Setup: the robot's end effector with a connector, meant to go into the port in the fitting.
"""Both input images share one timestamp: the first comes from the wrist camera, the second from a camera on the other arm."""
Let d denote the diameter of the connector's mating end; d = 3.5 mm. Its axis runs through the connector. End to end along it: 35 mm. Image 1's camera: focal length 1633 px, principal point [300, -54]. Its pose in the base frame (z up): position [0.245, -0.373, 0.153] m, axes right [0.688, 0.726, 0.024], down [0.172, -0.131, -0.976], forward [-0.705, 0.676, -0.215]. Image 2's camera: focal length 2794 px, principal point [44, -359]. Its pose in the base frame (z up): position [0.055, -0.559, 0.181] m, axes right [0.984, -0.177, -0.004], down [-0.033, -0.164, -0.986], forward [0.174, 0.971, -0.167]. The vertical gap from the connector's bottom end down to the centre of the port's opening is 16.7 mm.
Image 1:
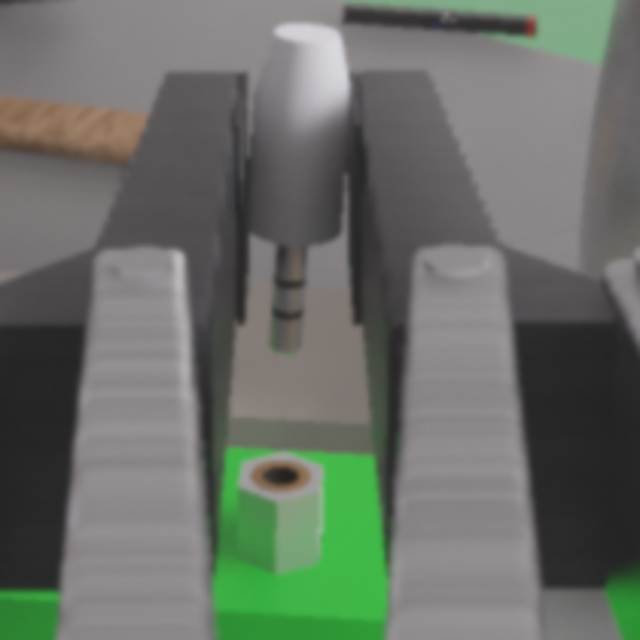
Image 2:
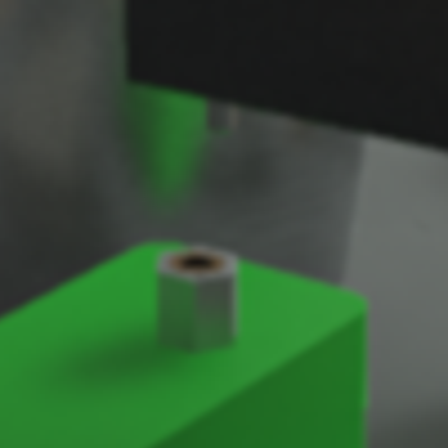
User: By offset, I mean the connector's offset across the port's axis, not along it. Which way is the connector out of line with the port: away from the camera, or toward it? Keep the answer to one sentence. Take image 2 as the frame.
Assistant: It is out of line toward the camera.
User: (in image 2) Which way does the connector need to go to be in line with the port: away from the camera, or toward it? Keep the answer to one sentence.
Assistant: It needs to go away from the camera.
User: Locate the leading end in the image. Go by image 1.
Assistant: [284, 349]
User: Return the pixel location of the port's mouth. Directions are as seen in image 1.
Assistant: [280, 476]
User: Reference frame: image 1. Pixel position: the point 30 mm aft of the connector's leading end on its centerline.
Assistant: [303, 81]
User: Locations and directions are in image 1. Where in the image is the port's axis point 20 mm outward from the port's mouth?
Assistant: [284, 308]
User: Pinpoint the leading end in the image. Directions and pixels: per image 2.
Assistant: [221, 129]
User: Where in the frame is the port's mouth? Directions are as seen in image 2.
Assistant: [197, 263]
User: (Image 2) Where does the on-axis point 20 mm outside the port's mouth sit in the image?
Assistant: [198, 97]
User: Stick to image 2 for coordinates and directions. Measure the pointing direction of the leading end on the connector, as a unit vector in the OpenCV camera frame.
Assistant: [-0.02, 0.99, 0.13]
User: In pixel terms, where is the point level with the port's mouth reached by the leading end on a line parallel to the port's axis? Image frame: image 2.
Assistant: [220, 268]
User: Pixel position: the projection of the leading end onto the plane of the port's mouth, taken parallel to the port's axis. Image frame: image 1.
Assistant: [281, 490]
